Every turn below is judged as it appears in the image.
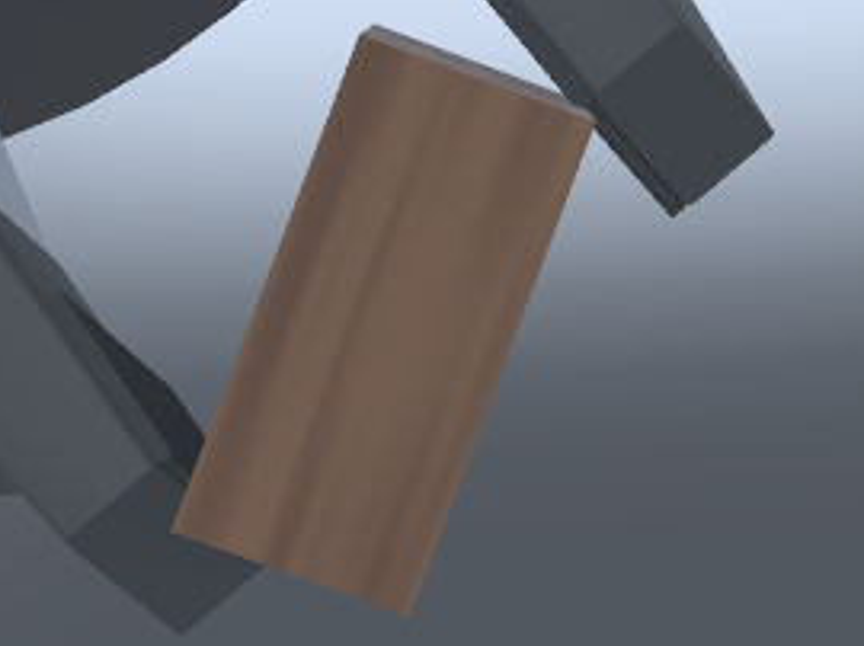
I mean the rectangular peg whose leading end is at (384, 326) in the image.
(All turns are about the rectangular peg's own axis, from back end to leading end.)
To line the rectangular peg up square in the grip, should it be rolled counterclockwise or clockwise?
Clockwise
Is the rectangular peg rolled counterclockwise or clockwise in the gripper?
Counterclockwise
